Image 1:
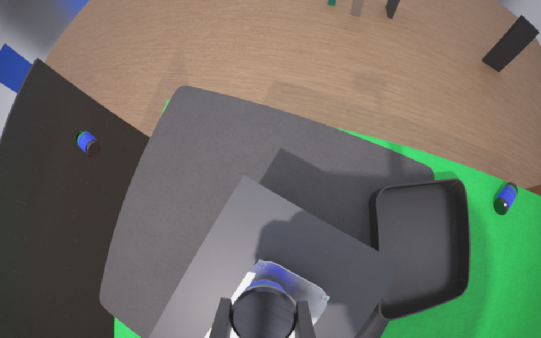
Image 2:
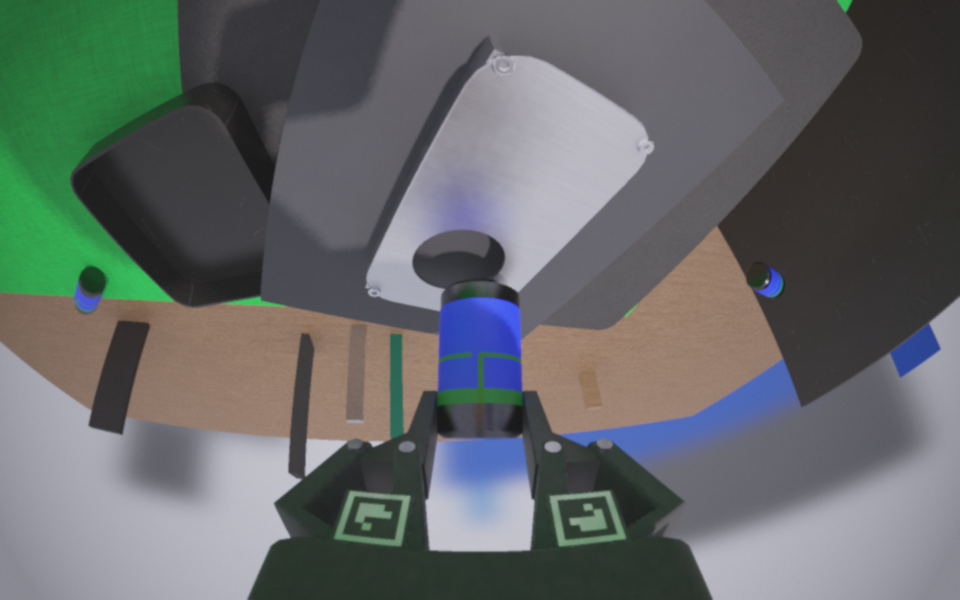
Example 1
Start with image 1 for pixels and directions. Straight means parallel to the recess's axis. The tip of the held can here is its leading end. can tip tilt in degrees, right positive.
-3
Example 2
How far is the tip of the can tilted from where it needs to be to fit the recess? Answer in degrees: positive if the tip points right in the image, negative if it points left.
-3°
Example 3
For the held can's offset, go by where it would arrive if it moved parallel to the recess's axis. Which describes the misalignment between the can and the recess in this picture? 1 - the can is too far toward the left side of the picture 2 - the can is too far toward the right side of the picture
1
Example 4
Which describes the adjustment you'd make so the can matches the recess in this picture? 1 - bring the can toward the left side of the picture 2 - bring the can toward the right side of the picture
2
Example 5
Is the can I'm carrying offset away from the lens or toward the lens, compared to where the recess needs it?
It's offset toward the lens.
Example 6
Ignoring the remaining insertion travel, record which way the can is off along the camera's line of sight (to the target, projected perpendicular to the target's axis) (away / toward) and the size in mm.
Toward, 10.6 mm
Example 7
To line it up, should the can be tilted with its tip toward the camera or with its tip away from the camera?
Tilt it 13° with its tip toward the camera.
